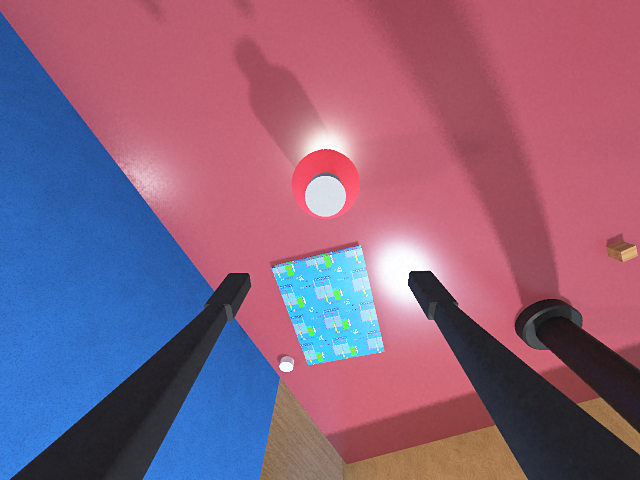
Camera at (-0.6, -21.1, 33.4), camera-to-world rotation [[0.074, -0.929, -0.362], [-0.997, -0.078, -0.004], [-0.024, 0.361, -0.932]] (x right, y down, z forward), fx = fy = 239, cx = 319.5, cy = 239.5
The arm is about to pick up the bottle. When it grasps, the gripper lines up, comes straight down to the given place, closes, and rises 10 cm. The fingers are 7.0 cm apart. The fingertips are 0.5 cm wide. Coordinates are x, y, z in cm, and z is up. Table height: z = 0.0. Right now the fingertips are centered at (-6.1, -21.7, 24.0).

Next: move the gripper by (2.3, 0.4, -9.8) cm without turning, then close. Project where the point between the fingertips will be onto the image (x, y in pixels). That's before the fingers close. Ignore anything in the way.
(325, 190)

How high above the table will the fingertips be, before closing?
14.2 cm

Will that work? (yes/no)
yes

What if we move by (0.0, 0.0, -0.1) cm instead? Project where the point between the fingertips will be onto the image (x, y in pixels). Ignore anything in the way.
(328, 278)

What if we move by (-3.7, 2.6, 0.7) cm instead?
(266, 349)

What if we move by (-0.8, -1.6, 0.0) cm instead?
(360, 297)

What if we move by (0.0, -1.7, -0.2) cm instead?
(366, 279)

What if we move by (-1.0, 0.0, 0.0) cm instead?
(326, 298)

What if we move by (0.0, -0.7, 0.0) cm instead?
(344, 280)

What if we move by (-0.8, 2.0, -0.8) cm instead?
(286, 282)

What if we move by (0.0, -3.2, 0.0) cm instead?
(399, 284)
